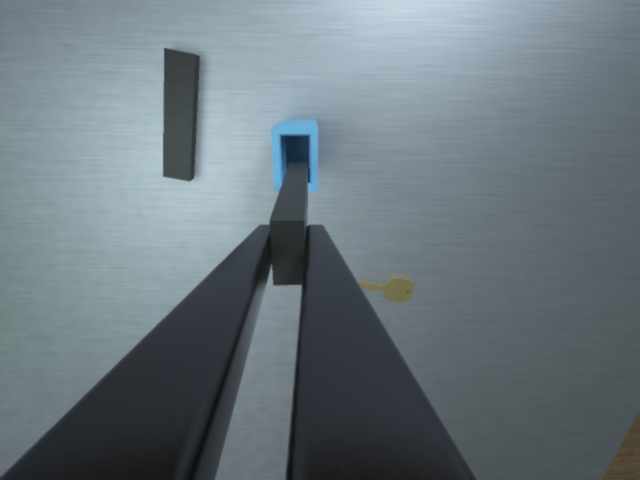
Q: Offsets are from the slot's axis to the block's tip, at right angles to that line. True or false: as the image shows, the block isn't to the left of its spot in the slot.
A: True
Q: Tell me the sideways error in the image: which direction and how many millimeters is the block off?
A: Right, 2.4 mm
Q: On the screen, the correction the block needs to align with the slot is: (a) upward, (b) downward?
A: (a) upward
